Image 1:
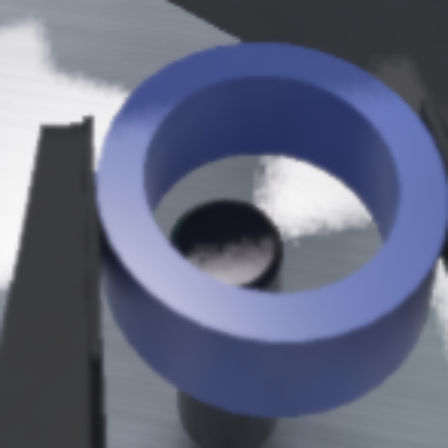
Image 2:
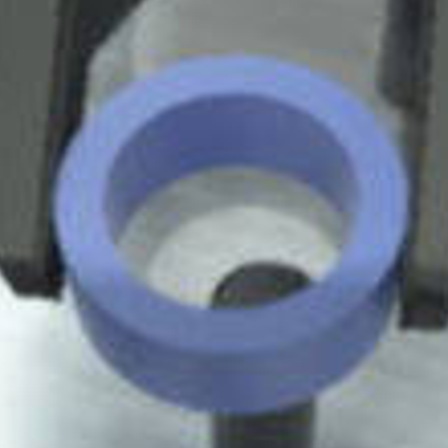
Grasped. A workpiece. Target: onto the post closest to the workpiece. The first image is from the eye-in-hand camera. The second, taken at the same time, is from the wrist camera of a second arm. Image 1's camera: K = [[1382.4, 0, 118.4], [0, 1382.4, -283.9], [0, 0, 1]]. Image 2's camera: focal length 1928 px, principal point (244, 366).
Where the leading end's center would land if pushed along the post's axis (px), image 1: (264, 266)
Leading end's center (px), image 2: (235, 267)
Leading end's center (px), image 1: (264, 255)

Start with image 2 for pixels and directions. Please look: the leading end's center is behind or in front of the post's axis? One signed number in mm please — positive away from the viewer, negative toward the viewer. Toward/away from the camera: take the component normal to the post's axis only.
3
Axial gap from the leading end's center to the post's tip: 2 mm
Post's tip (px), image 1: (225, 241)
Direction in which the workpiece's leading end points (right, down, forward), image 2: [0.03, 0.47, 0.88]
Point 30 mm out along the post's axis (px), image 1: (221, 26)

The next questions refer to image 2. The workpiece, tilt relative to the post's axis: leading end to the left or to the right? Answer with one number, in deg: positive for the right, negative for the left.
2

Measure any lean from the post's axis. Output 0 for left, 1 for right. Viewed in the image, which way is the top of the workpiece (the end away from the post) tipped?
0
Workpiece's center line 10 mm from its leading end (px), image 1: (269, 189)
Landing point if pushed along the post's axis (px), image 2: (235, 276)
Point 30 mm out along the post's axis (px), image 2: (275, 118)
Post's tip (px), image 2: (267, 306)
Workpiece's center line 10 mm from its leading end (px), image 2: (231, 209)
